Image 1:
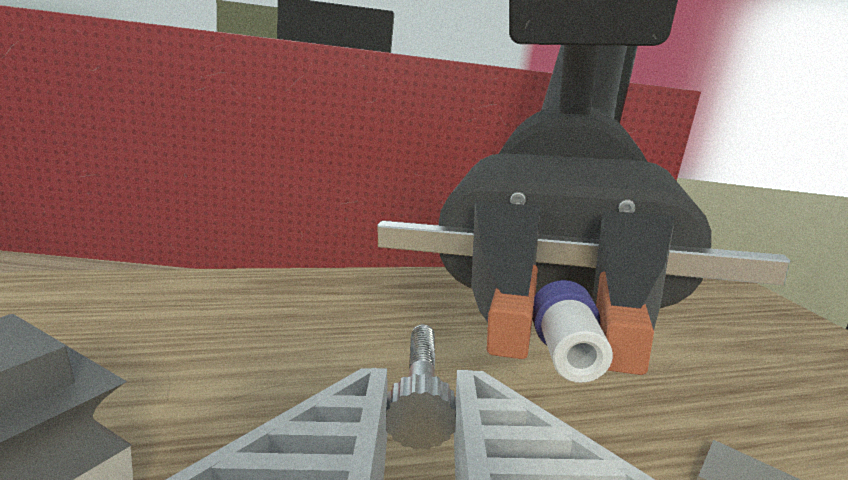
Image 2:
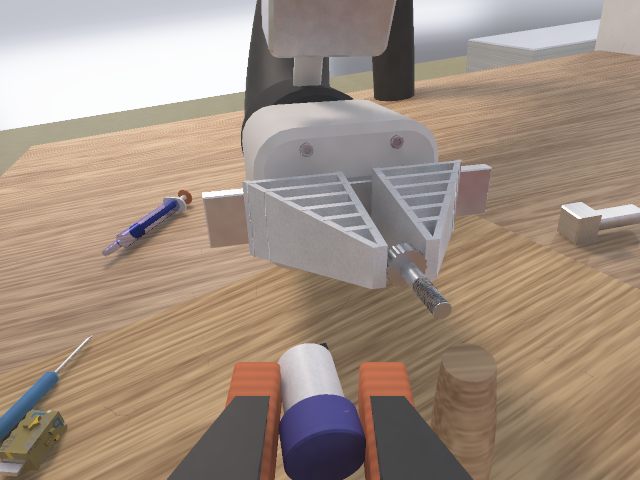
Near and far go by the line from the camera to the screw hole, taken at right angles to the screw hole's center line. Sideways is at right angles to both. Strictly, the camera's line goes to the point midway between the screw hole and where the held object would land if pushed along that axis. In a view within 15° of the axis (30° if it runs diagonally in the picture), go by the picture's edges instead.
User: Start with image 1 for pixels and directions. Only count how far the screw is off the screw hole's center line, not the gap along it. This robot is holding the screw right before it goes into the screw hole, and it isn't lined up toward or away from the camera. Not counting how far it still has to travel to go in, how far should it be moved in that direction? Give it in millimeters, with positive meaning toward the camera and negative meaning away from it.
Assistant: -14.0 mm

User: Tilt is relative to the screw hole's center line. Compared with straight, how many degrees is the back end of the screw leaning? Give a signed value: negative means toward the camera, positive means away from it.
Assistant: +4°

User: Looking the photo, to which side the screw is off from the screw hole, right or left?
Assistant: Left

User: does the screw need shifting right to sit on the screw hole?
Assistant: yes

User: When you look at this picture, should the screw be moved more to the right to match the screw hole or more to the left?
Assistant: right
